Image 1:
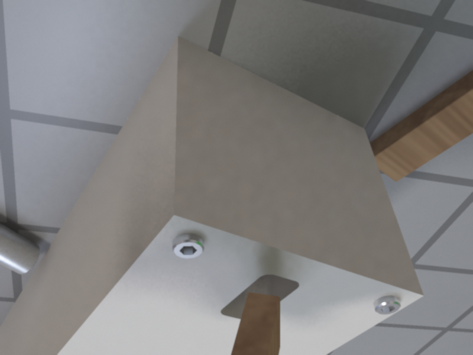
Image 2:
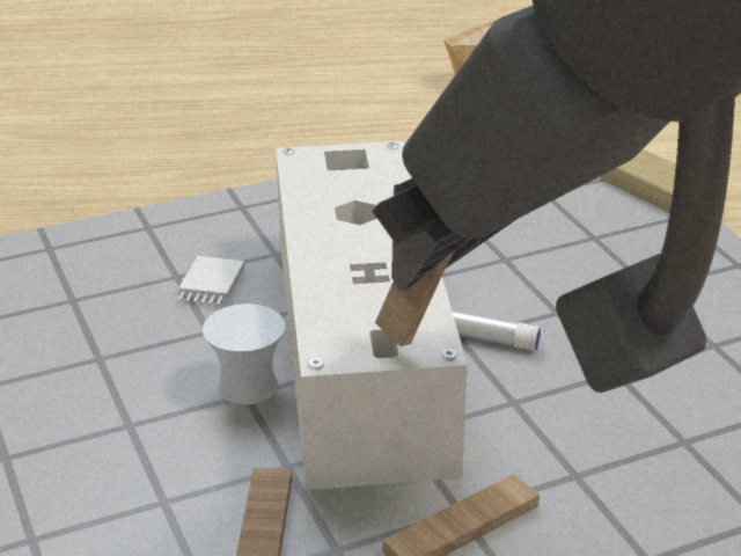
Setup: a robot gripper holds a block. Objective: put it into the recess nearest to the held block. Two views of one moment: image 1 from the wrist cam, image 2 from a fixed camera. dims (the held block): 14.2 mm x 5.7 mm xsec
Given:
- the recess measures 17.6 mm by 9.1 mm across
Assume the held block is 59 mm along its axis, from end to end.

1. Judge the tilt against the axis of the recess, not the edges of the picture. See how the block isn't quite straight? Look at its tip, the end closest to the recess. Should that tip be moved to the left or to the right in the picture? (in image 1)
Left

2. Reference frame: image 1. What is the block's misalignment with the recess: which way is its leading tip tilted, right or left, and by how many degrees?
Right, 16 degrees

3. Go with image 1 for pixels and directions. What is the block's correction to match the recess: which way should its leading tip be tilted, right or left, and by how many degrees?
Left, 16 degrees

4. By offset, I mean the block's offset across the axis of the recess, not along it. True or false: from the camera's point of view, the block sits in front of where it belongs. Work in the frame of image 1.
True

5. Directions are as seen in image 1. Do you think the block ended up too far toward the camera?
Yes

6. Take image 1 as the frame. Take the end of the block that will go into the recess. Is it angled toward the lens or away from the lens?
Away from the lens

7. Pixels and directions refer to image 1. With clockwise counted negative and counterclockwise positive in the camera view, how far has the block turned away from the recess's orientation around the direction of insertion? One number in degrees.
+37°

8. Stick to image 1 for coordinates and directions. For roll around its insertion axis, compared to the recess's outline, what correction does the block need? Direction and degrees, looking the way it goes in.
Clockwise 37°

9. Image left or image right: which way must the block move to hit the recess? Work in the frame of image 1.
Image left

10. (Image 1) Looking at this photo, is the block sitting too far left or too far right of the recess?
It's sitting too far right.

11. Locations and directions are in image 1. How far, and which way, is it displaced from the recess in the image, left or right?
0.7 mm right
